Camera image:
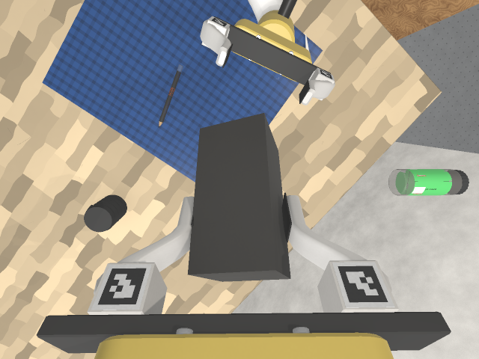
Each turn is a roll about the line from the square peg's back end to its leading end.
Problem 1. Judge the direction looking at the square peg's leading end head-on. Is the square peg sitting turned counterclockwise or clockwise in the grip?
Clockwise
